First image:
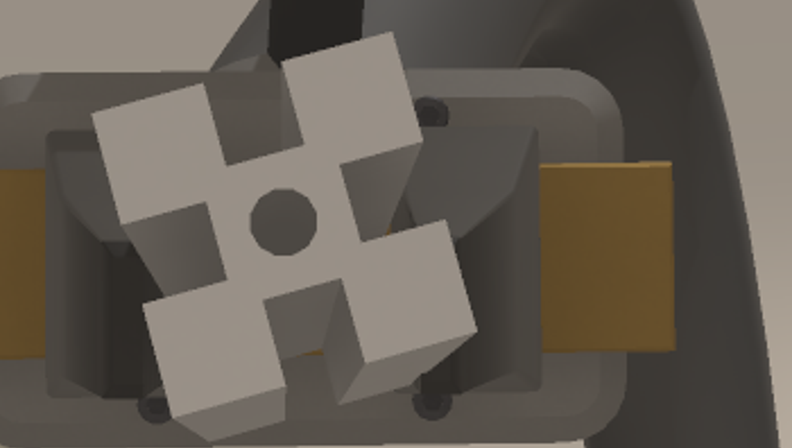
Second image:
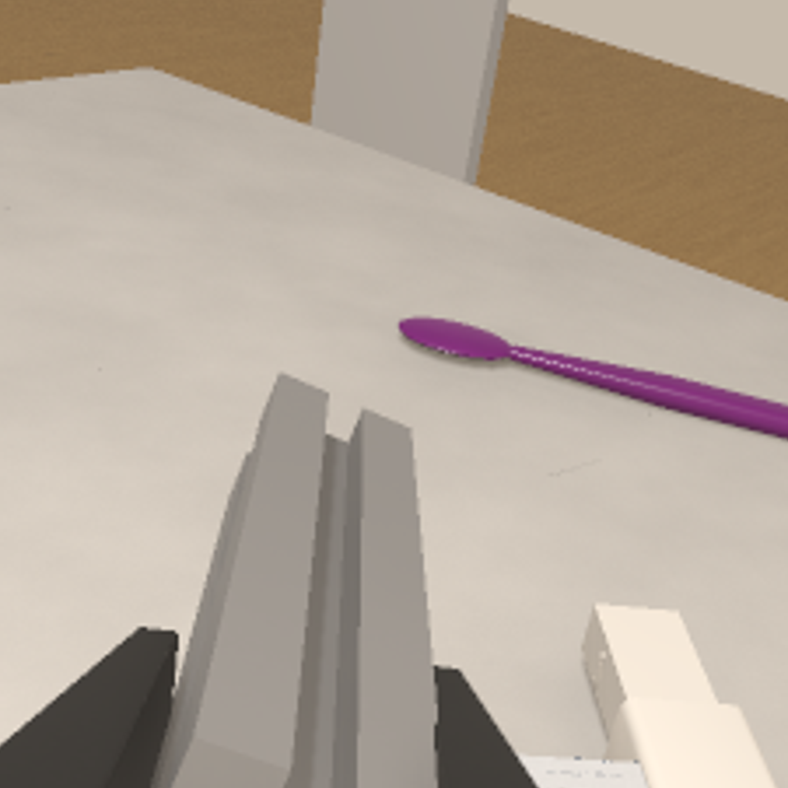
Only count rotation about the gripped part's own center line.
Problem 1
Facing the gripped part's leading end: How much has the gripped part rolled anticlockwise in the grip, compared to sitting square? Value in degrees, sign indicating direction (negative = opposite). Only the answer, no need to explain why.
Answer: 15
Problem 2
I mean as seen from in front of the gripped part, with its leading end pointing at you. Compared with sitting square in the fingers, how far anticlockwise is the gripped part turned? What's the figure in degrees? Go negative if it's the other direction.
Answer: 15
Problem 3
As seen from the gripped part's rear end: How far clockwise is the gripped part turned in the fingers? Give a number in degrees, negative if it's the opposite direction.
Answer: 15
